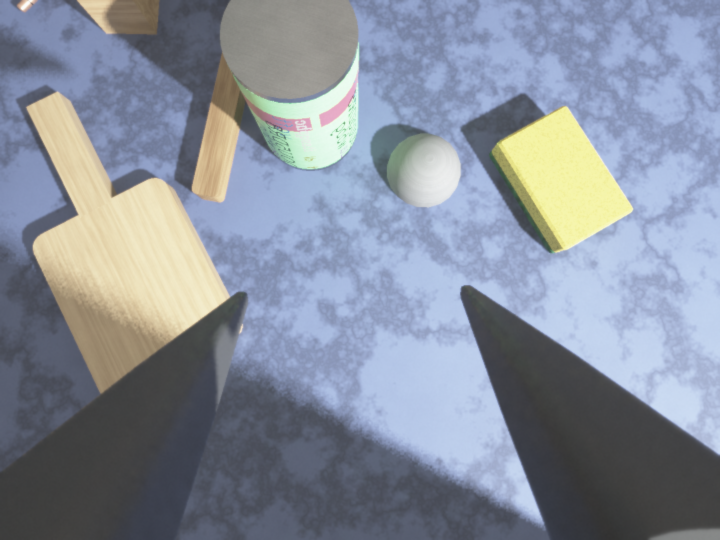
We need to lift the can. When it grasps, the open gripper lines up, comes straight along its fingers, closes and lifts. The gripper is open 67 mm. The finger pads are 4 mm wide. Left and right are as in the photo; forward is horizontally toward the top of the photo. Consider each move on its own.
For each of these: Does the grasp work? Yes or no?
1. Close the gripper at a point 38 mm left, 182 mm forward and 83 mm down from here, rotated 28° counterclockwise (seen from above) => No
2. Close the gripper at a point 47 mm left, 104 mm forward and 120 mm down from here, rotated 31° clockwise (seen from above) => No
